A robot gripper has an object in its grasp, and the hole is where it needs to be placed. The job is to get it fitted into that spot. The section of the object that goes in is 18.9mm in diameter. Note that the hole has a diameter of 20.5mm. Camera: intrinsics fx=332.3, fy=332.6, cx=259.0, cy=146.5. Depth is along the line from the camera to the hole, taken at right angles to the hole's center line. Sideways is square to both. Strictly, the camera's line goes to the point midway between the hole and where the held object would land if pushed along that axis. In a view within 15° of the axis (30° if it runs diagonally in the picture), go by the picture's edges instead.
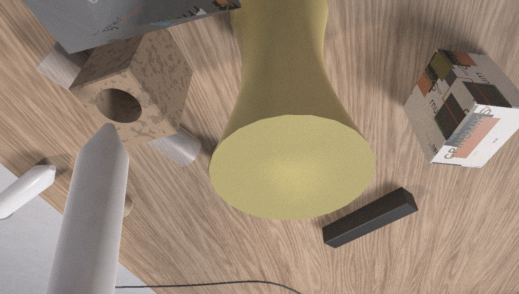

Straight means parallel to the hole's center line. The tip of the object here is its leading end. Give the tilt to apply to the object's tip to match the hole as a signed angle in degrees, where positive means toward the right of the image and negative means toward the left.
+11°
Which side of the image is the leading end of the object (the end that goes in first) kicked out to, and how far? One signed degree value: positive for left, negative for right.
11°
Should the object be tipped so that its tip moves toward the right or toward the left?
Its tip should move toward the right.
